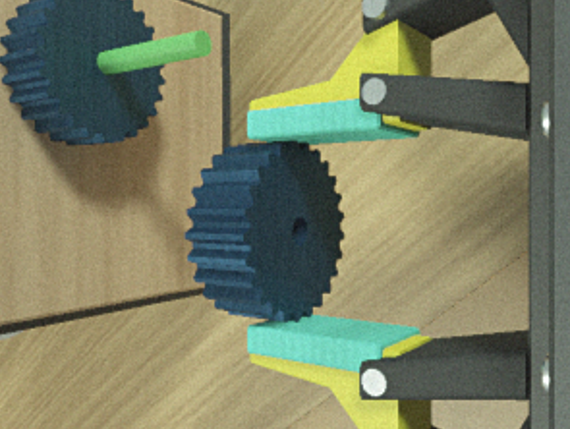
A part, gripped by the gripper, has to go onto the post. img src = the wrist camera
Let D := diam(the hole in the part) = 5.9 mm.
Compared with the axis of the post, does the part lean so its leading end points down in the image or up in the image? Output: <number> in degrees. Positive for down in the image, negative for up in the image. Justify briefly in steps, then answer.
Leading end at (245, 229)
10 mm back along its center line: (281, 230)
If it were straight, that would be at (281, 230)
The difference has a component of 0.0 px down in the image
At about 4.62 px/mm, that's 0.0 / 4.62 = 0.0 mm
Its rear end leans asin(0.0 / 10) = 0° that way
So: 0
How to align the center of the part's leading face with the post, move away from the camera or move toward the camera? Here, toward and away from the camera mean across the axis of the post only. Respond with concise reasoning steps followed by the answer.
Leading end at (245, 229), post at (203, 43)
Gap along the axis ≈ 2.2 mm
Pushed straight on, it lands at (237, 229)
Its miss has a component of 16.7 px away from the camera
Scale that way ≈ 3.0 px/mm
Offset = 16.7 / 3.0 = 5.6 mm
So: Toward
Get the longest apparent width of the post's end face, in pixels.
27 px
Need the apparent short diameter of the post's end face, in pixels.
17 px
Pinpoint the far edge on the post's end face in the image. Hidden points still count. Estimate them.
(211, 44)
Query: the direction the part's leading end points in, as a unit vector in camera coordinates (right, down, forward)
[-0.82, 0.00, 0.58]
